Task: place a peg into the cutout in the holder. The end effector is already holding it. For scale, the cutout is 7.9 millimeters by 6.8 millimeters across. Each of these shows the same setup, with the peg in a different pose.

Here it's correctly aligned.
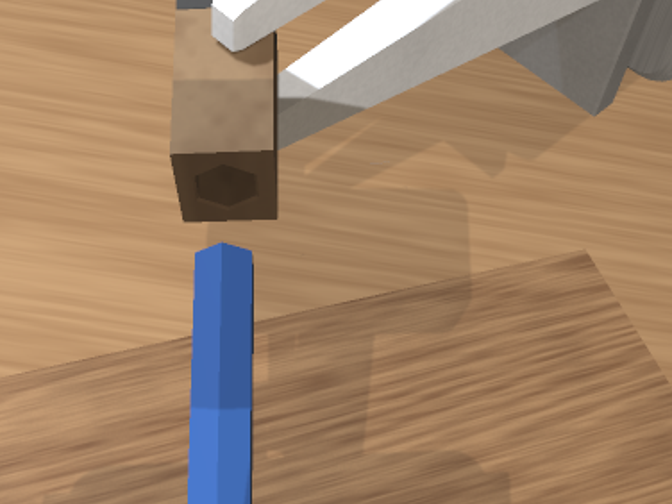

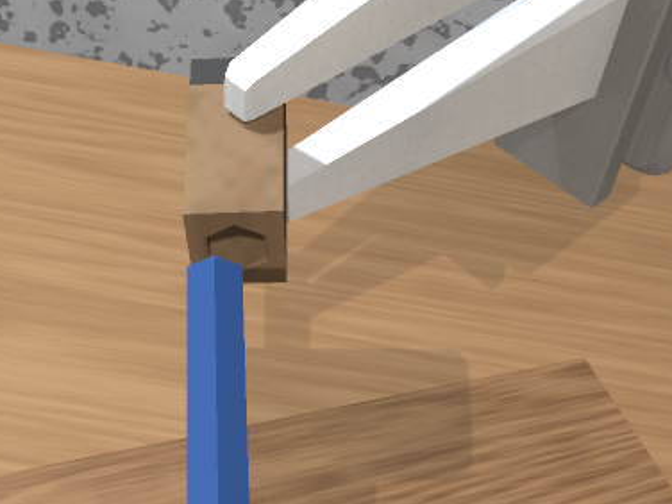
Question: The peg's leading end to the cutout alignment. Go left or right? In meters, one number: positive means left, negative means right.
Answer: -0.0025
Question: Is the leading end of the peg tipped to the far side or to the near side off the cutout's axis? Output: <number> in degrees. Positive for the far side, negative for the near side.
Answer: 0
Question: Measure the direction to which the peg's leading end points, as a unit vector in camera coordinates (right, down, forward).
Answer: [-0.02, -0.89, 0.46]

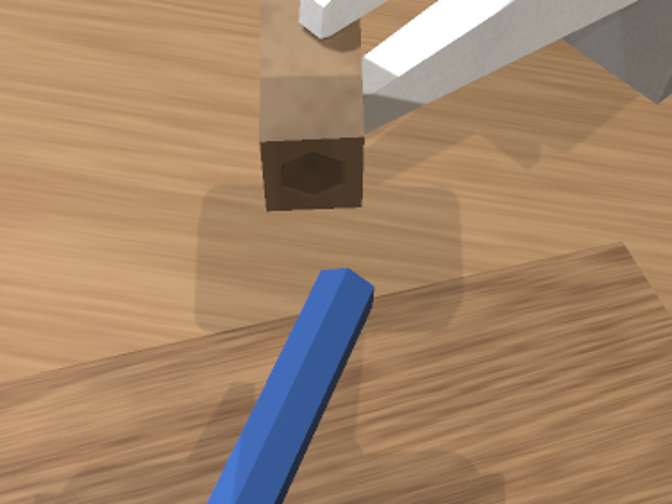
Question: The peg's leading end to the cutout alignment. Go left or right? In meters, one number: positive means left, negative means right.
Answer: 0.0036
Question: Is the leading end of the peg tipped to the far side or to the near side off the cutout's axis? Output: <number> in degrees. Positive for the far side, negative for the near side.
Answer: 7
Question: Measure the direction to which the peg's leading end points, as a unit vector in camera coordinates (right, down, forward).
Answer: [0.40, -0.83, 0.40]

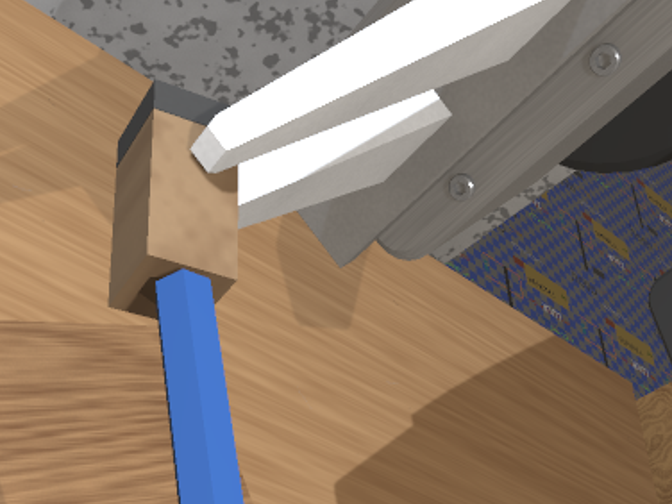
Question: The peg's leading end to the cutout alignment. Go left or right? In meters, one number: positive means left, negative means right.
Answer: 0.0013
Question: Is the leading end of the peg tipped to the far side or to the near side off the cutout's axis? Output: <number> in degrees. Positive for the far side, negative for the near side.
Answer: 11
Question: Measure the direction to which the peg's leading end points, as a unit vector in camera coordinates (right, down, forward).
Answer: [-0.12, -0.84, 0.53]

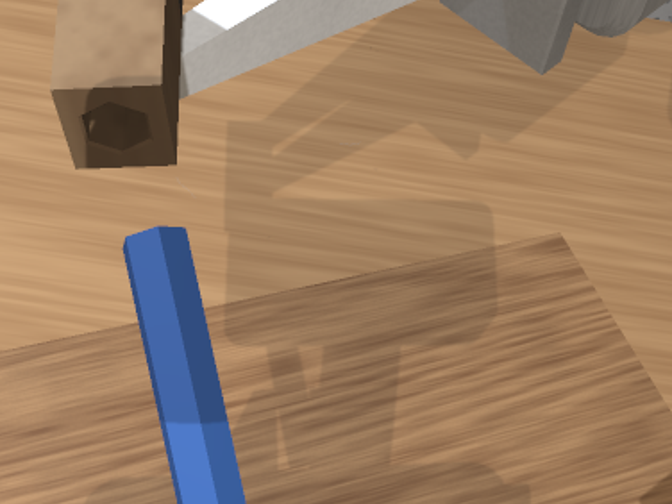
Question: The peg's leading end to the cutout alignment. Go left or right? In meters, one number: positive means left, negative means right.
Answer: 0.0046
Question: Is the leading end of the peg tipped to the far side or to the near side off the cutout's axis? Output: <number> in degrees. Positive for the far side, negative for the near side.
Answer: -16
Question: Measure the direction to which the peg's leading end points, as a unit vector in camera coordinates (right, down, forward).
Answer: [-0.21, -0.98, 0.06]

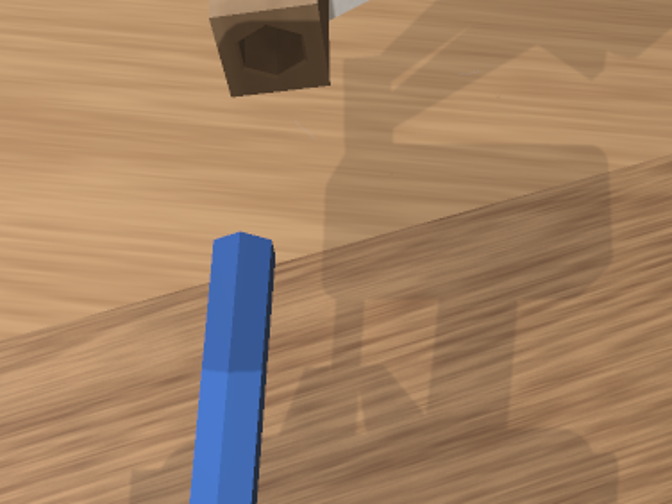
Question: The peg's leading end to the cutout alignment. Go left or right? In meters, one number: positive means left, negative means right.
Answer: -0.0029
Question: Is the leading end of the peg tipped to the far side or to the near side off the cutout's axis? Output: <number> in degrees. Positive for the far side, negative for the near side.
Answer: -4
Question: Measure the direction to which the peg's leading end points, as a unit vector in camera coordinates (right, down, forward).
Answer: [0.08, -0.97, 0.25]

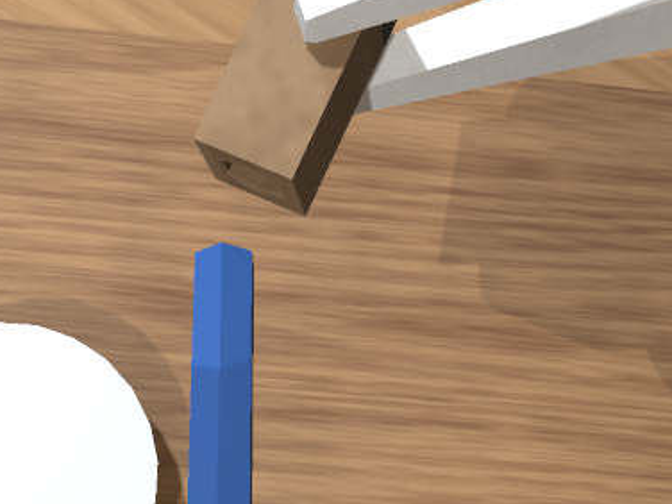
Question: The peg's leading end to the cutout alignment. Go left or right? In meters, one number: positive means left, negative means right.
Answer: 0.0011
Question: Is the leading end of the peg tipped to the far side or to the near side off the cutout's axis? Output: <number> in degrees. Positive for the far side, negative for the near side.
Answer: 27
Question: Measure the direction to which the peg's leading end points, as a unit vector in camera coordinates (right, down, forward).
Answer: [0.01, -0.93, 0.36]
